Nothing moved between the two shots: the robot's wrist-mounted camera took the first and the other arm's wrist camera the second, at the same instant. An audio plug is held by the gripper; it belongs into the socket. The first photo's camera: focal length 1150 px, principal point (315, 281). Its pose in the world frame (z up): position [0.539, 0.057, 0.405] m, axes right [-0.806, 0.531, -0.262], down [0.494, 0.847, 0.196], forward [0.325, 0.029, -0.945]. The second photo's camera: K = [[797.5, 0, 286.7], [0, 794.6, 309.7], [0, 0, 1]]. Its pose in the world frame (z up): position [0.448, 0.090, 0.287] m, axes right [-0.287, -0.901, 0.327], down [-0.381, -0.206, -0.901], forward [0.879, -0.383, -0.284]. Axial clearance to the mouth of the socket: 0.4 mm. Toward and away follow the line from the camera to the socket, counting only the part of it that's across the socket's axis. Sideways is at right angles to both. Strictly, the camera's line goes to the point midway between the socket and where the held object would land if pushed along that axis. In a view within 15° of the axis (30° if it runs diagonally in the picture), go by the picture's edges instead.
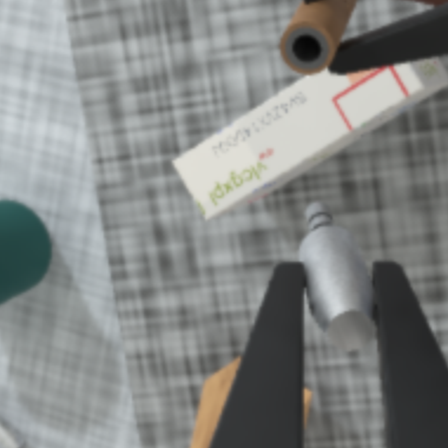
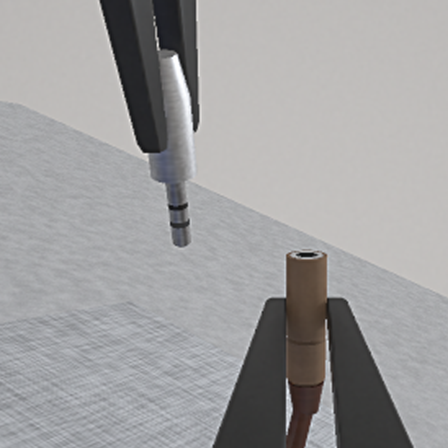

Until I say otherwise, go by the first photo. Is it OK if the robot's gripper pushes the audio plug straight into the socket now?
Not yet. Tilt the audio plug's tail end 13 degrees to the left and 9 degrees further from the camera, pivoting on its tip. Move the audio plug 10 mm to the left and 22 mm nearer to the camera. Then slide it straight in.

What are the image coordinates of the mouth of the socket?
(306, 48)

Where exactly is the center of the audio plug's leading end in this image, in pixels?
(317, 211)

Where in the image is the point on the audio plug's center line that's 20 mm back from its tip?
(334, 274)

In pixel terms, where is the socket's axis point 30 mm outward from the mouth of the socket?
(261, 137)

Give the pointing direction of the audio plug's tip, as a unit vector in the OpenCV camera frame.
[-0.11, -0.45, 0.89]

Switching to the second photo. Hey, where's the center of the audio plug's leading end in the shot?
(182, 244)

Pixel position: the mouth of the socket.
(306, 255)

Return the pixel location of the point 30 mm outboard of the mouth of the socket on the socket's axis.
(308, 78)

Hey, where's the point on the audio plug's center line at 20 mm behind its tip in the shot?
(170, 141)

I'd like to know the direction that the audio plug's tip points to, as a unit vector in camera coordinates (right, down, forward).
[0.03, 0.84, 0.55]

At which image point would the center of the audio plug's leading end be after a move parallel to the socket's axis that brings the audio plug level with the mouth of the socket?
(182, 246)

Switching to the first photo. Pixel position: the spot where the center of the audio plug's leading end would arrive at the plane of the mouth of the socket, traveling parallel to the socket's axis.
(318, 210)
